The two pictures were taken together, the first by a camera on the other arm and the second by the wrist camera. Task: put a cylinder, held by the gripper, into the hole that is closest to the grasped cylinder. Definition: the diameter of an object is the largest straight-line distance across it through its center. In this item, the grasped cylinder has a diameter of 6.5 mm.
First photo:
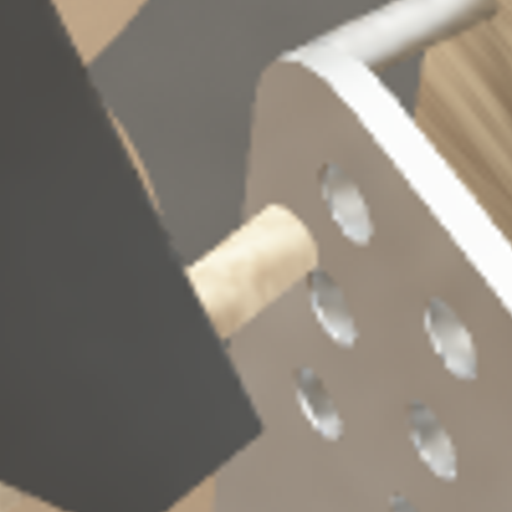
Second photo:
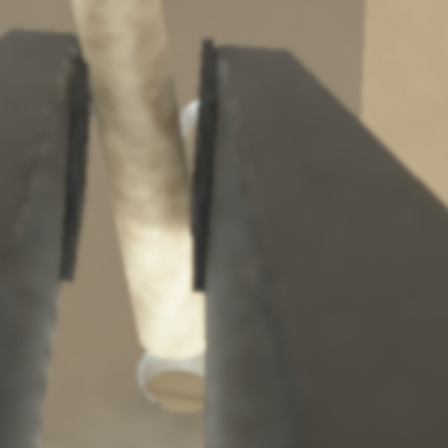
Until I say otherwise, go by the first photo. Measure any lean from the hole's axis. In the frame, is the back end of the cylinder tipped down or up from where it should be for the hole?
down
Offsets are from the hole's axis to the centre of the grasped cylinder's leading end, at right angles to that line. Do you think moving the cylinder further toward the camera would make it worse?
Yes
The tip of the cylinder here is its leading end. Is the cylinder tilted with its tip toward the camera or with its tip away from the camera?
It's tilted 4° with its tip away from the camera.
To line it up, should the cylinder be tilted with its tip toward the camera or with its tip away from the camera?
Tilt it 4° with its tip toward the camera.
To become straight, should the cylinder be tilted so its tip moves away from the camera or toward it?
It should be tilted so its tip moves toward the camera.
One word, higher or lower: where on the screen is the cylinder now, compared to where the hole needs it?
lower
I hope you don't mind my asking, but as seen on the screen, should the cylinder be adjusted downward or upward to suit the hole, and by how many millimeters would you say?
Upward, 0.6 mm
